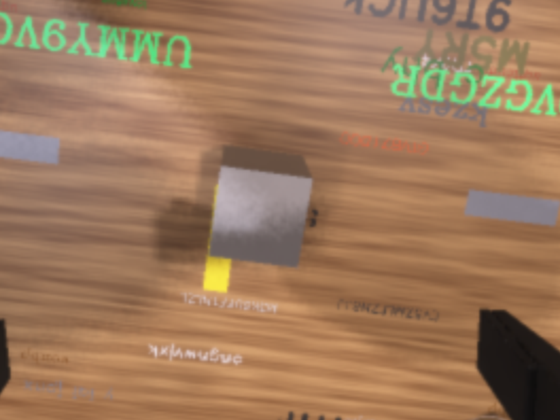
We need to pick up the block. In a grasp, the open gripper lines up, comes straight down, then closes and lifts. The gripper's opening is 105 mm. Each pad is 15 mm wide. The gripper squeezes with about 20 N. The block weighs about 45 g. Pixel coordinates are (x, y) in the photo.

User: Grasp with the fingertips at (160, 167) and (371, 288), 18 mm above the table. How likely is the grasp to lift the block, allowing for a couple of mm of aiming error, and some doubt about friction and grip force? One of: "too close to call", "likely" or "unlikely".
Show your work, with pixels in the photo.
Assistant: Way in: clear.
The fingers overlap it by 20 mm from their tips.
Width at the pads: 41 mm
Once gripped, the pads press on it about 10° from head-on.
Weight: about 45 g
Center of mass: (258, 202), 10 mm horizontally from the middle of where it's gripped
The pads can hold that.
Answer: likely
